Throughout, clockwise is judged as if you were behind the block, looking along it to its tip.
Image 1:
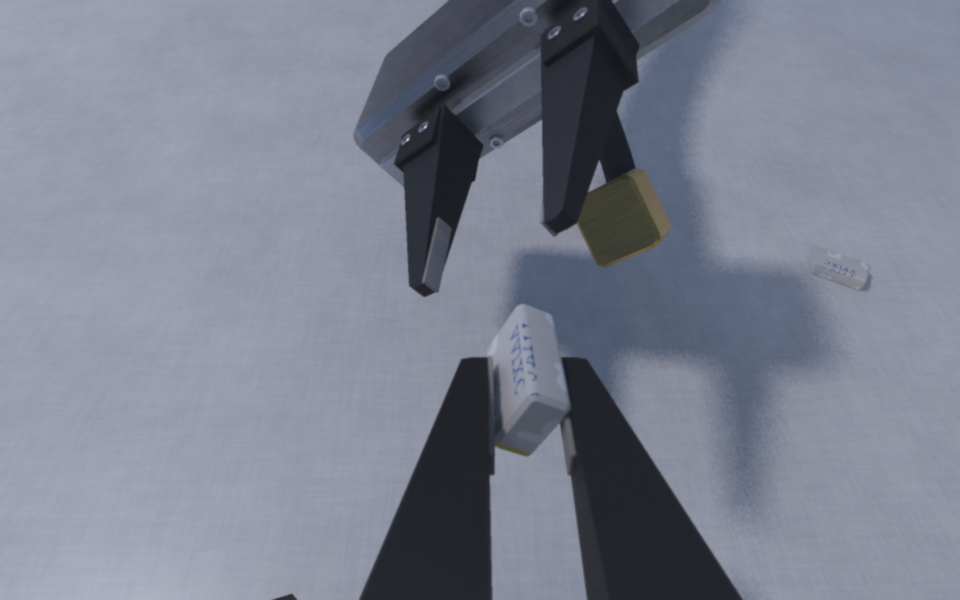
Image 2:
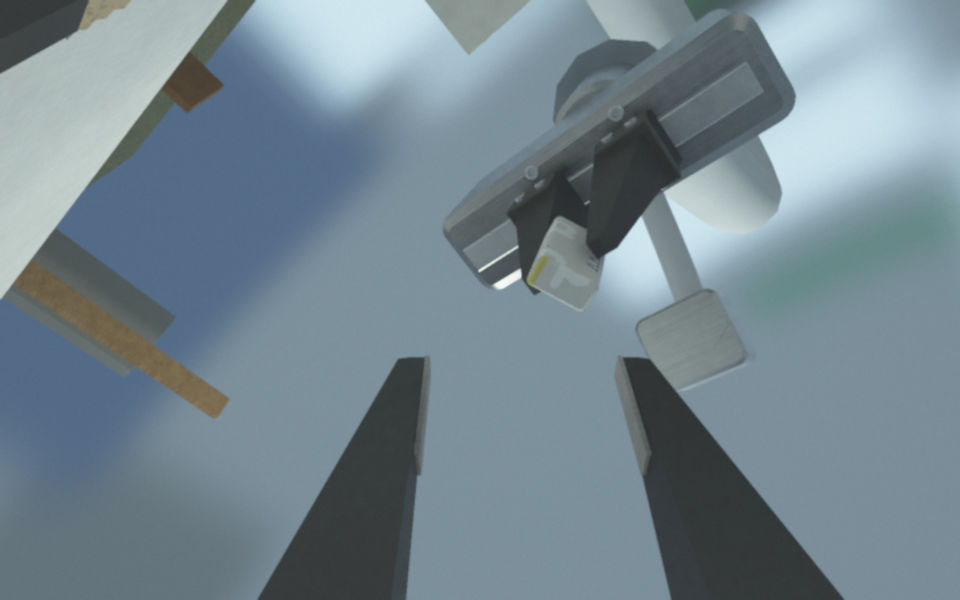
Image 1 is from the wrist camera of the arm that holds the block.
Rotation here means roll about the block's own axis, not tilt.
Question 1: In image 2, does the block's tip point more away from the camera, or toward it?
Toward

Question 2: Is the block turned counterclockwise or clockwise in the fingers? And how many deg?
Clockwise, 27 deg

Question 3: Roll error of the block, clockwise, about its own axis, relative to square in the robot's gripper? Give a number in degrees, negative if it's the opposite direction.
27
